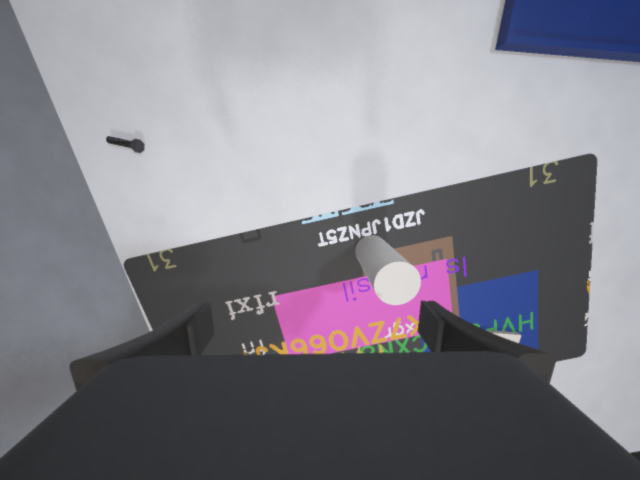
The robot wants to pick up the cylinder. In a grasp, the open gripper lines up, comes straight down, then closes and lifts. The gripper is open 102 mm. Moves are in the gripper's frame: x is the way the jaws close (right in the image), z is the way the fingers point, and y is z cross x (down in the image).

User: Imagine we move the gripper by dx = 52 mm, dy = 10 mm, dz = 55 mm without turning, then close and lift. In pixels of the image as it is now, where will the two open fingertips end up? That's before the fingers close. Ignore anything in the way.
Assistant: (318, 287) and (456, 286)

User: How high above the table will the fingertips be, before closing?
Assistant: 54 mm

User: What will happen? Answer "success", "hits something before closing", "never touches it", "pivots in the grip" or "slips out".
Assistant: success
